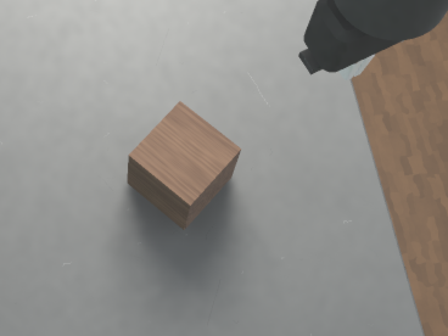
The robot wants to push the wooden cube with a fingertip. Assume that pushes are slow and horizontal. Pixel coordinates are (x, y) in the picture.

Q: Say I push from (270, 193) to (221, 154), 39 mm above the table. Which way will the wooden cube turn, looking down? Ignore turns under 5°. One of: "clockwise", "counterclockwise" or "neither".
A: counterclockwise

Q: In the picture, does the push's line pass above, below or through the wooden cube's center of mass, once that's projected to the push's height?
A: Above it

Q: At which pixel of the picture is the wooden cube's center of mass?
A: (182, 166)

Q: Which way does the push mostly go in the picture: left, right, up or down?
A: left
